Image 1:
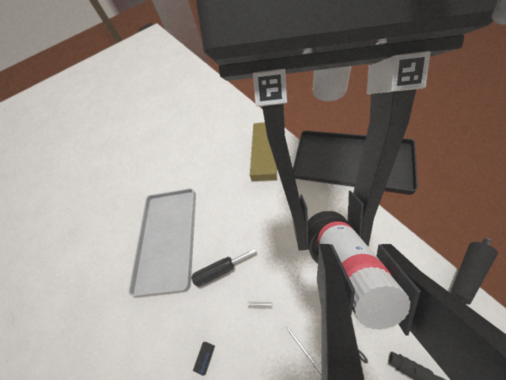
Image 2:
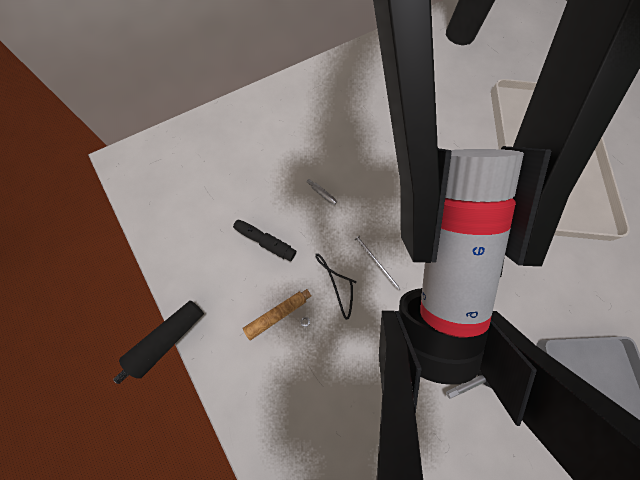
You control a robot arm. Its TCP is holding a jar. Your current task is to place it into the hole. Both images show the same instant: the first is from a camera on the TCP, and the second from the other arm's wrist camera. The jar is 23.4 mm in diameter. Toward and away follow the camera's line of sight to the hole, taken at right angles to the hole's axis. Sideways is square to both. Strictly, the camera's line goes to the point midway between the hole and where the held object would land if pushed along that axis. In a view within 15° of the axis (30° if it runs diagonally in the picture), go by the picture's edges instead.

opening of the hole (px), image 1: [334, 247]
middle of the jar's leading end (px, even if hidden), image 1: [335, 236]
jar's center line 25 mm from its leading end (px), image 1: [349, 258]
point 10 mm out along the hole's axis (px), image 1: [339, 256]
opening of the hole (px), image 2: [442, 308]
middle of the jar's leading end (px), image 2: [452, 319]
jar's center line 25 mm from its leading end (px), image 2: [462, 259]
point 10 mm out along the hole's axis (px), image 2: [446, 286]
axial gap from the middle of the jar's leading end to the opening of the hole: 1.3 mm
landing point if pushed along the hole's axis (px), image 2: [452, 322]
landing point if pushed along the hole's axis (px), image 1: [334, 235]

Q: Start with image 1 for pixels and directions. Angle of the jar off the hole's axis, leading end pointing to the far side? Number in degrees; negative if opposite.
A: 1

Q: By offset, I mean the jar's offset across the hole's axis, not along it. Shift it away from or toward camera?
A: Away

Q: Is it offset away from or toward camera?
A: Toward

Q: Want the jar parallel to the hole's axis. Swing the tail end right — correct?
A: no

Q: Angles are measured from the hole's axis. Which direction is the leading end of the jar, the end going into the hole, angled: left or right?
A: left

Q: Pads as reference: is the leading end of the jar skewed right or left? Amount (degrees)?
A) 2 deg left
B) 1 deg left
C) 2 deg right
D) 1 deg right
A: A
